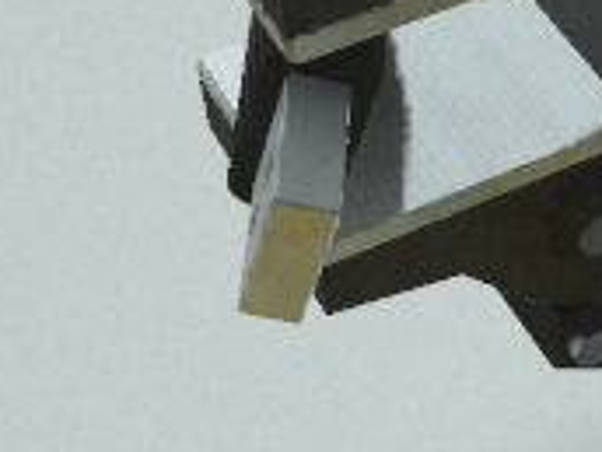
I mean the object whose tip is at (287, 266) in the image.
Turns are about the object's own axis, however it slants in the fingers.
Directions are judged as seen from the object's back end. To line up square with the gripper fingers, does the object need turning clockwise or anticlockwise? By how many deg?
Clockwise, 18.2°
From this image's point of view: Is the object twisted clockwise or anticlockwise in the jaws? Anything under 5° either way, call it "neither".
Clockwise
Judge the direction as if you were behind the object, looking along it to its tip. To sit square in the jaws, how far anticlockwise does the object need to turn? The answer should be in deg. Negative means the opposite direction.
-18.2
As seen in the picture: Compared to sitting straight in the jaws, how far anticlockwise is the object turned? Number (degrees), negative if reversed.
-18.2
